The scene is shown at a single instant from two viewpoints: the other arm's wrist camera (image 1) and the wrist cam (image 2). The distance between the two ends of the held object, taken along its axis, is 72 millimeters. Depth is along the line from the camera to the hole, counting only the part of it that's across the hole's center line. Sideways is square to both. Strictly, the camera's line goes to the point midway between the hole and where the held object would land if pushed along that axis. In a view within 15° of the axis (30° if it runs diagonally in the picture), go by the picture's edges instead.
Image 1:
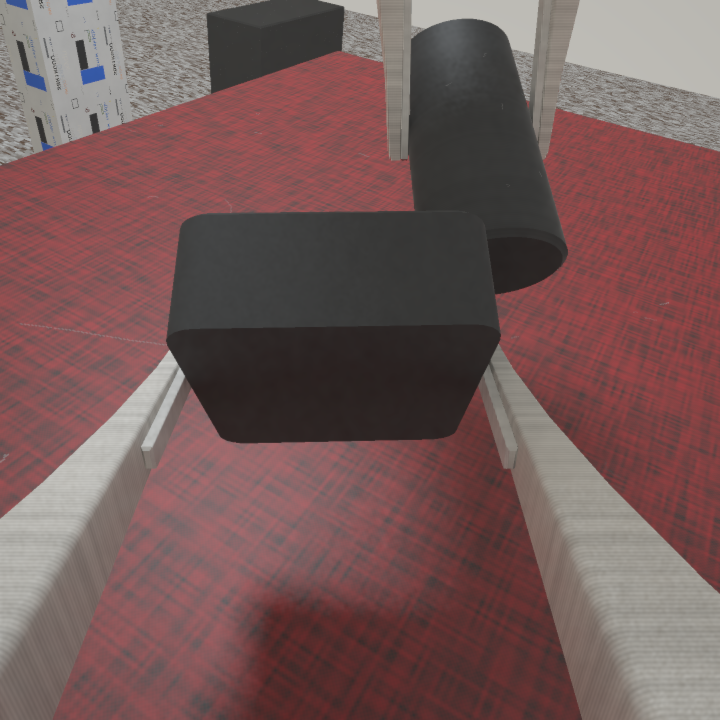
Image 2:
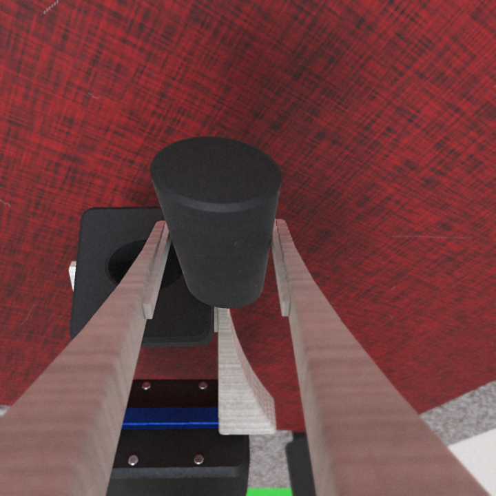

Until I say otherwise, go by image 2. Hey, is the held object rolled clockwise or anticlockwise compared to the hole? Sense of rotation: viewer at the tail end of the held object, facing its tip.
Clockwise
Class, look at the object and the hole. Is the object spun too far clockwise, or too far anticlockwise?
clockwise
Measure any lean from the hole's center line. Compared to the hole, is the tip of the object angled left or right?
Left.
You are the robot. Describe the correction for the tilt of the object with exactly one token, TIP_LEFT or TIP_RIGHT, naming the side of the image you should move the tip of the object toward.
TIP_RIGHT
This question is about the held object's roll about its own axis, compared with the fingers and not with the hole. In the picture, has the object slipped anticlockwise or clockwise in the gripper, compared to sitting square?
clockwise
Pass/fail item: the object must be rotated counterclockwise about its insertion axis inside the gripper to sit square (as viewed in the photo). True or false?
True
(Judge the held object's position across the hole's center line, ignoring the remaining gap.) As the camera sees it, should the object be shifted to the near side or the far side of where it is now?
the far side
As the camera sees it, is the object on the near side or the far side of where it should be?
the near side
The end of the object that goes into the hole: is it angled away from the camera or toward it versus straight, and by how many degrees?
Toward the camera, 6°
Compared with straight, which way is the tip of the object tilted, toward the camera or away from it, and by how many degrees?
Toward the camera, 6°
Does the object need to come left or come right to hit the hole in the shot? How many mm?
Left, 21.9 mm
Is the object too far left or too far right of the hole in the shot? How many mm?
Right, 21.9 mm
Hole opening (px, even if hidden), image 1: (342, 298)
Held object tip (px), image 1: (494, 268)
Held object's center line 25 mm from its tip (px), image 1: (477, 179)
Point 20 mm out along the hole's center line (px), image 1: (341, 219)
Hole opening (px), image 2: (146, 263)
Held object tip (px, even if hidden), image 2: (224, 283)
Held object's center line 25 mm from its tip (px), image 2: (222, 257)
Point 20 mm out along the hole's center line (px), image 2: (133, 247)
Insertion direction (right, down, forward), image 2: [-0.02, 0.30, 0.96]
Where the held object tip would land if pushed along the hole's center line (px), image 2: (224, 284)
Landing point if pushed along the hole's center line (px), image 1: (494, 273)
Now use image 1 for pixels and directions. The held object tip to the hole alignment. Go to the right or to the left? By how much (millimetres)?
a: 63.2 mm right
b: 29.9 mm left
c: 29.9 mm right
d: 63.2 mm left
b
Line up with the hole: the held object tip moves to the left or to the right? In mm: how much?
29.9 mm left
